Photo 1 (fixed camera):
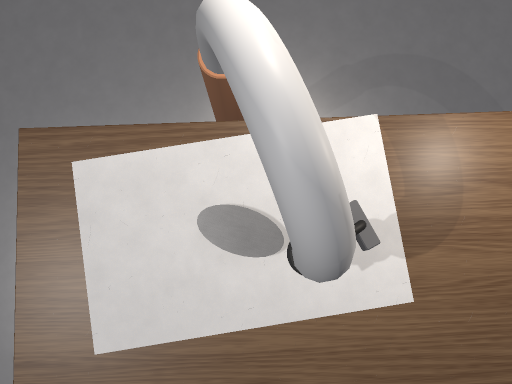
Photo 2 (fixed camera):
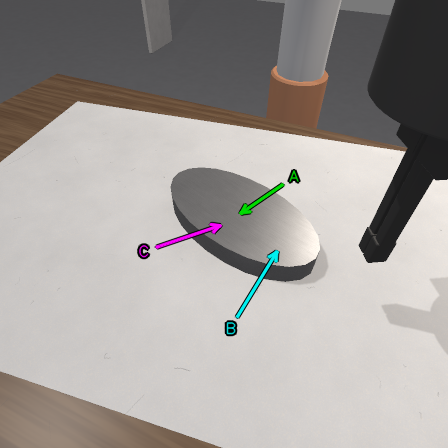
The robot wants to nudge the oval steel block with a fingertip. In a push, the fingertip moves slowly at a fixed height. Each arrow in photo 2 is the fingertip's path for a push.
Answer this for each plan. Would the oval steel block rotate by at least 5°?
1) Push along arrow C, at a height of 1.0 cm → No
